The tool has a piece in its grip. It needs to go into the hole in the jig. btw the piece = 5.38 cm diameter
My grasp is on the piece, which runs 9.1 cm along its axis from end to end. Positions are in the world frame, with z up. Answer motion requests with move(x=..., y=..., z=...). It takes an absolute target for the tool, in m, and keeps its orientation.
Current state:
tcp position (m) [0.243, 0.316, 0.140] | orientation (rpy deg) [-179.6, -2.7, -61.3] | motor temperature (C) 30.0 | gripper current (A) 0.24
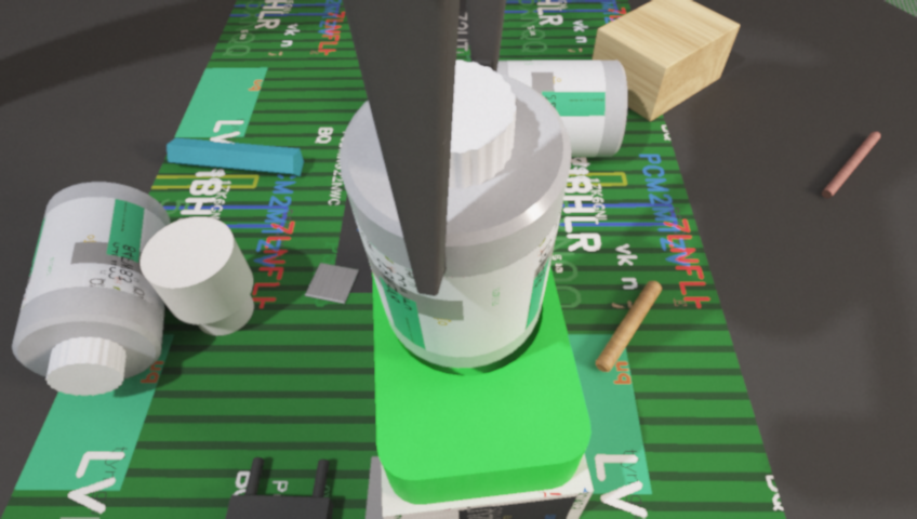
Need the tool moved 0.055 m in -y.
move(x=0.243, y=0.261, z=0.140)

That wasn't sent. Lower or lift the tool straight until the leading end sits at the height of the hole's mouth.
move(x=0.243, y=0.316, z=0.130)
